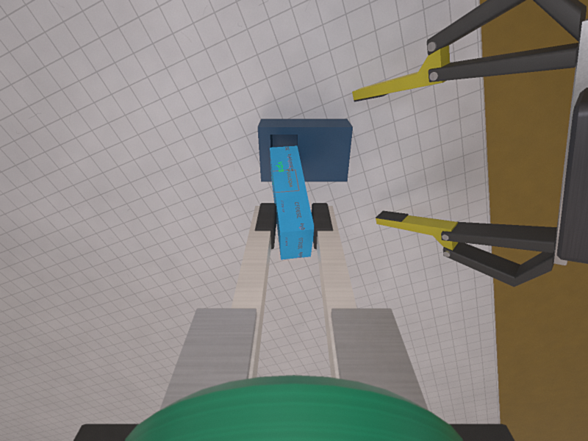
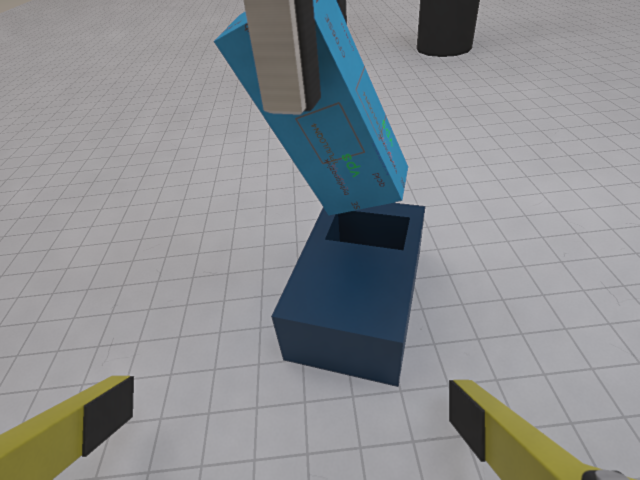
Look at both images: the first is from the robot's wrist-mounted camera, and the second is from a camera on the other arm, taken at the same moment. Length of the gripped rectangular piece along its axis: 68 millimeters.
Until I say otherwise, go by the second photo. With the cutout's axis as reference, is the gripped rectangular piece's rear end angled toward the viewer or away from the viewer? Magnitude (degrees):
toward, 3 deg

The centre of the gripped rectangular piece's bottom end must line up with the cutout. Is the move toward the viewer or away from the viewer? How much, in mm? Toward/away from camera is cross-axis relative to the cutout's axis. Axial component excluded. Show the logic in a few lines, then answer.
The second photo: leading end at [368, 191], cutout at [368, 228]
The first photo: leading end at [283, 163], cutout at [284, 154]
Let g be the gap along the axis, d the offset away from the second photo's camera, and s the offset to the right in the second photo
s ≈ 0.0 mm
In the second photo it looks 13.7 mm out along the axis: 0.76 g + 0.65 d = 13.7
In the first photo it looks 0.1 mm across the axis (right is positive): -0.95 d - 0.3 s = 0.1
Solving: g = 18.1 mm, d = -0.1 mm
Final answer: away, 0.1 mm

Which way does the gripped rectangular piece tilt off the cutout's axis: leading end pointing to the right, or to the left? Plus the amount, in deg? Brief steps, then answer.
Leading end at [368, 191]
30 mm back along its center line: [331, 124]
If it were straight, that would be at [367, 113]
The difference has a component of 36.5 px to the left
At about 3.12 px/mm, that's 36.5 / 3.12 = 11.7 mm
Its rear end leans asin(11.7 / 30) = 23° that way, so its leading end points to the right
Final answer: right, 23 deg
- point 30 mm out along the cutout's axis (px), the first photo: [282, 169]
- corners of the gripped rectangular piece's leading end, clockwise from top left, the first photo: [269, 147], [297, 145], [295, 177], [271, 178]
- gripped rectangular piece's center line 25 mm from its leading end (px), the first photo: [287, 189]
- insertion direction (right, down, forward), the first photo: [0.00, -0.52, 0.85]
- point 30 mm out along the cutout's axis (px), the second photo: [368, 162]
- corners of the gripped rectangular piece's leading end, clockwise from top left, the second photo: [339, 183], [408, 166], [402, 200], [328, 215]
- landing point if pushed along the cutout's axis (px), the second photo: [368, 228]
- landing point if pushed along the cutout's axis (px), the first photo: [284, 154]

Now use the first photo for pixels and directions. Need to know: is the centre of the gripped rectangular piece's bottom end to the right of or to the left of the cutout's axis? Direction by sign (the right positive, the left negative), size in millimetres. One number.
0.1
